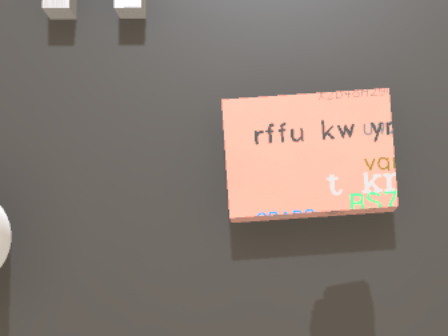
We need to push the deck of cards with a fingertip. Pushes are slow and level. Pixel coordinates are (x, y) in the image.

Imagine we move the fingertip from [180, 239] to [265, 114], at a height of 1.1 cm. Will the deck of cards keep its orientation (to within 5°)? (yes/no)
no
